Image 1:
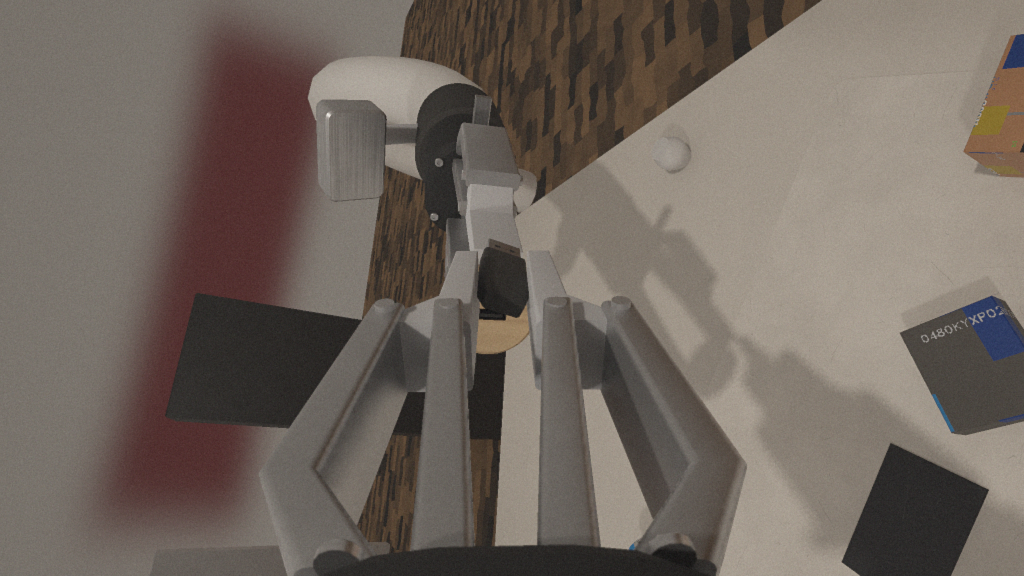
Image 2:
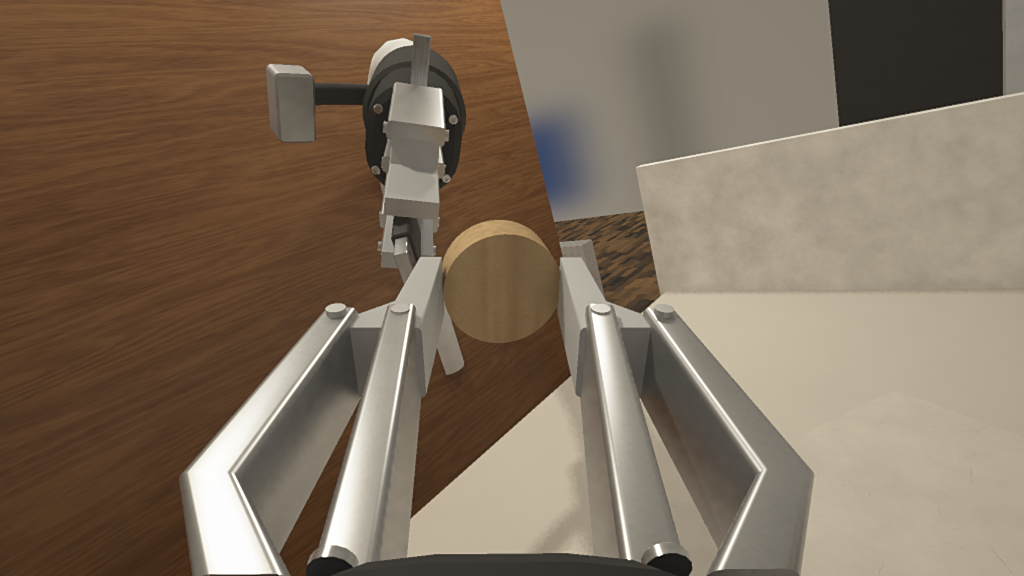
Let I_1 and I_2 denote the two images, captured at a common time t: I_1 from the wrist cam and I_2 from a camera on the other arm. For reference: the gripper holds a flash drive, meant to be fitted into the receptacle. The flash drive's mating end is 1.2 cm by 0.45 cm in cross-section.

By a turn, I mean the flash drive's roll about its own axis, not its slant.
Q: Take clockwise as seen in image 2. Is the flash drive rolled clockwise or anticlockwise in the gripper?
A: anticlockwise
